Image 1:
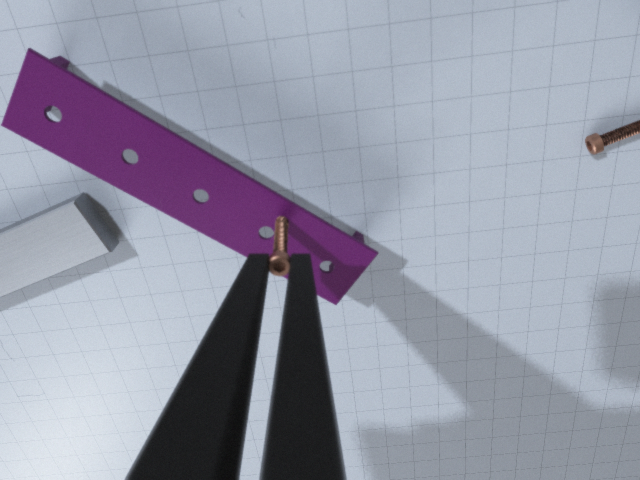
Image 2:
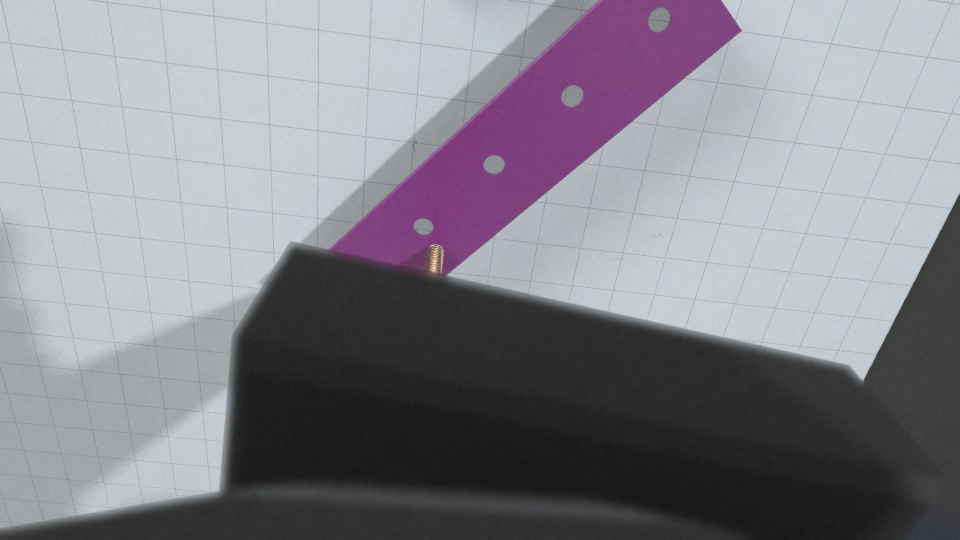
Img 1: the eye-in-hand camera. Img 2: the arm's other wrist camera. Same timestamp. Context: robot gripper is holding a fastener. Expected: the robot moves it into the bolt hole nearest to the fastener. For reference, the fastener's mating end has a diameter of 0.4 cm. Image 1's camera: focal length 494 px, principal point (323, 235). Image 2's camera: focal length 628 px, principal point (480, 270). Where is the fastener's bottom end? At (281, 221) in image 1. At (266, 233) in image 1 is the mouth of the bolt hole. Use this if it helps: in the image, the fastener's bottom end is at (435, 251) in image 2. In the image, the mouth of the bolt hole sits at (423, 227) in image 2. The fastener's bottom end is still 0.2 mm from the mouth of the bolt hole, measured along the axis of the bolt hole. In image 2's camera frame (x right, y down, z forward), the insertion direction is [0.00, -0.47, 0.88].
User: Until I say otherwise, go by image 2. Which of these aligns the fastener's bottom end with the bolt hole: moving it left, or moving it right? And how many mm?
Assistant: left, 3.9 mm

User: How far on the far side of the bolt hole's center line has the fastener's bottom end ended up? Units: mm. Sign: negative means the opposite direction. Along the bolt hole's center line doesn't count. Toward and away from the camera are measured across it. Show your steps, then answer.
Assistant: Image 2: tip at (435, 251), bolt hole at (423, 227)
Image 1: tip at (281, 221), bolt hole at (266, 233)
Let g be the gap along the axis, d the offset away from image 2's camera, and s the offset to the right in image 2
s ≈ 3.9 mm
In image 2 it looks 4.8 mm out along the axis: 0.42 g + 0.91 d - 0.03 s = 4.8
In image 1 it looks -4.5 mm out along the axis: 0.48 g - 0.26 d - 0.84 s = -4.5
Solving: g = 0.3 mm, d = 5.3 mm
Answer: 5.3

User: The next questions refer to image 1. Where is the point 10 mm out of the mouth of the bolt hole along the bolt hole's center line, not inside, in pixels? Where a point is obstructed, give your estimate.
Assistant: (262, 249)

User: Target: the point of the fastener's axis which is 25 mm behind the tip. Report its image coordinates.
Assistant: (279, 263)

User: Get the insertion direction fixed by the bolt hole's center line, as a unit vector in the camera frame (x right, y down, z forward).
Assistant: [0.00, -0.47, 0.88]

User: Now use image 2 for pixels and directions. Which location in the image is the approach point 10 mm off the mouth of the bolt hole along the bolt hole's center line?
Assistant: (419, 246)

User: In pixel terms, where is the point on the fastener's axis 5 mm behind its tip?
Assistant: (434, 261)

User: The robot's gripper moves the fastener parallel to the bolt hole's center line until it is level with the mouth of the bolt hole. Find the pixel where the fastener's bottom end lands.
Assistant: (436, 250)

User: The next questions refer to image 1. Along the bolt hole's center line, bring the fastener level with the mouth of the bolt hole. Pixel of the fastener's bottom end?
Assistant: (282, 221)

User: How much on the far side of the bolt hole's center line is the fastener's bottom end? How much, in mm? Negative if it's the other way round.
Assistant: -5.2

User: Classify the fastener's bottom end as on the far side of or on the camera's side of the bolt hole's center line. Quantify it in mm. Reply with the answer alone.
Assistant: camera's side, 5.2 mm
